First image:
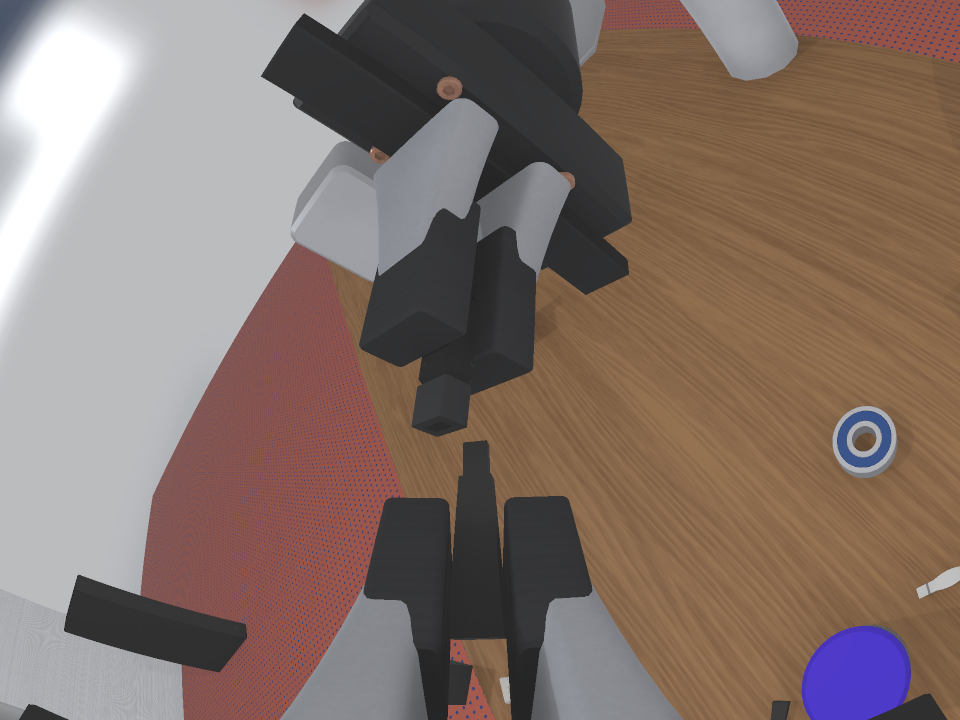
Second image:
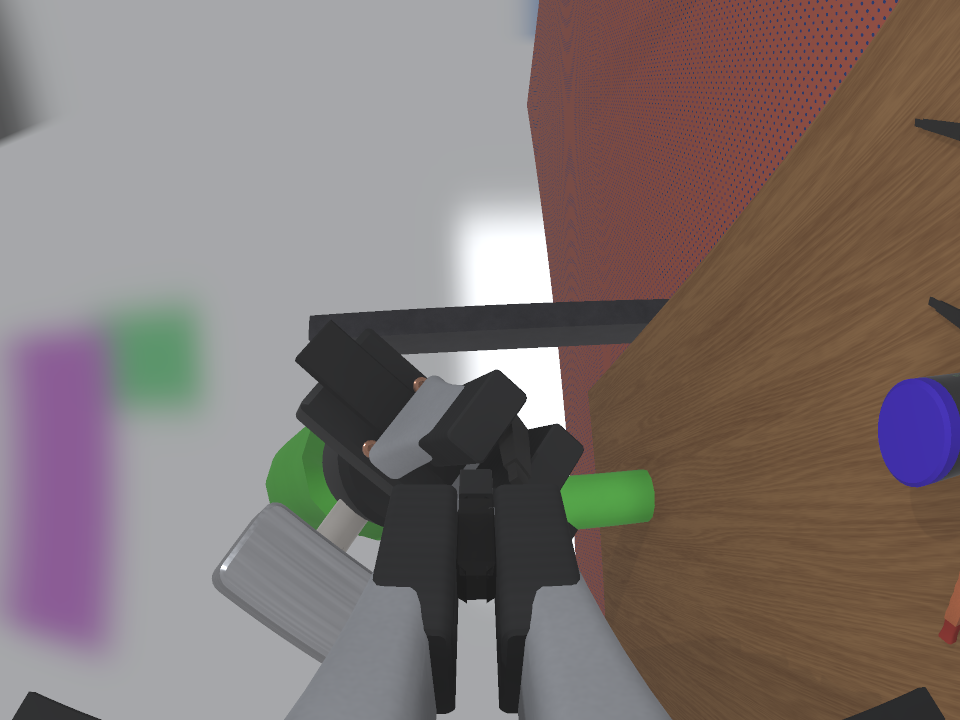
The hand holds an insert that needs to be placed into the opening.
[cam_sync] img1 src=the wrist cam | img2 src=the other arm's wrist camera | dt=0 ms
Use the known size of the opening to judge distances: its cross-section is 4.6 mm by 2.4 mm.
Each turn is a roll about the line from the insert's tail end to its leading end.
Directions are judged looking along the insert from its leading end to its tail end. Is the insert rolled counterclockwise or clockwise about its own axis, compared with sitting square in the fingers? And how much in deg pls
Clockwise, 12°
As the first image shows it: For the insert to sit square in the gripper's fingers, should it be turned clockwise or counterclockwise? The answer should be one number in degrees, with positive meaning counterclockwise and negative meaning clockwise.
-12
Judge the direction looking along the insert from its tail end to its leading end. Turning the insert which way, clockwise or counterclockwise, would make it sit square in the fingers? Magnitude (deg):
Clockwise, 12°
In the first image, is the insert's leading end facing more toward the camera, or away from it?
Away
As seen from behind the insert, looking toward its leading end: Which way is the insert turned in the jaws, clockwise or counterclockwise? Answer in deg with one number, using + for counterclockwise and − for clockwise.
12
